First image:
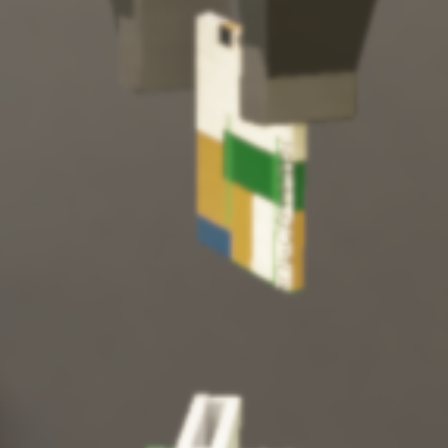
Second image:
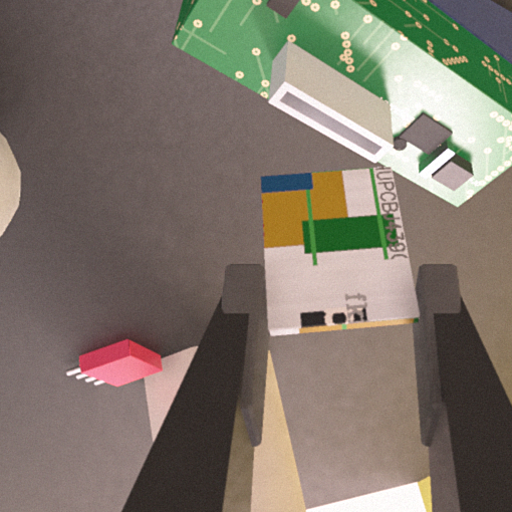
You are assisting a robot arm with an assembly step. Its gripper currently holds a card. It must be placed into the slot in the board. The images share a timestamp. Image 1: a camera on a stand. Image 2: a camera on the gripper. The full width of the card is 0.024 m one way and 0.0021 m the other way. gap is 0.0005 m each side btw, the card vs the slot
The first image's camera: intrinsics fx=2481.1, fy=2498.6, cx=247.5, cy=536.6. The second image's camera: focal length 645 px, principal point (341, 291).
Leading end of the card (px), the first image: (248, 265)
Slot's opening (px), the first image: (208, 424)
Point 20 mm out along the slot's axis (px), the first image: (210, 282)
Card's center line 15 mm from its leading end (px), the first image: (249, 159)
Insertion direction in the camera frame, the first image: [-0.02, 0.95, 0.32]
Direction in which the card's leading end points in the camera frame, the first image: [-0.02, 0.90, 0.43]
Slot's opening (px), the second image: (333, 124)
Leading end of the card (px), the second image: (326, 174)
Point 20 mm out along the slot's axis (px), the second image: (332, 193)
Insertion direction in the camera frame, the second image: [0.00, -0.82, 0.58]
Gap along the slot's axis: 21.5 mm
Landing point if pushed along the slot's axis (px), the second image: (327, 99)
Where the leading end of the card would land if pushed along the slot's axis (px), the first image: (245, 415)
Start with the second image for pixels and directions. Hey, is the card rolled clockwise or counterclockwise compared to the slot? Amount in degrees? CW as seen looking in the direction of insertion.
Counterclockwise, 37 degrees
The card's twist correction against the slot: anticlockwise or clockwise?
The twist correction is clockwise.
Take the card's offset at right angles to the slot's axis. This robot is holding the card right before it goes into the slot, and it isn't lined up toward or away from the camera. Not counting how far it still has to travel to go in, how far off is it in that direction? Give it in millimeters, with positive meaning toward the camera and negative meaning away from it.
+6.7 mm
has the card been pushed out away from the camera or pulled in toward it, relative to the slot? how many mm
pulled in toward the camera, 6.7 mm
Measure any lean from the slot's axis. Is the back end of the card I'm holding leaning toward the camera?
No.
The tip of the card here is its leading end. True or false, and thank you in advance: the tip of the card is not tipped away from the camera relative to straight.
True
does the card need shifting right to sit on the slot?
yes
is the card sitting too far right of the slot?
no
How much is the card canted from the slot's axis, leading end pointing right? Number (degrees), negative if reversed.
-6
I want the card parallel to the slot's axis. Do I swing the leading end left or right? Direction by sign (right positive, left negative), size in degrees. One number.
6
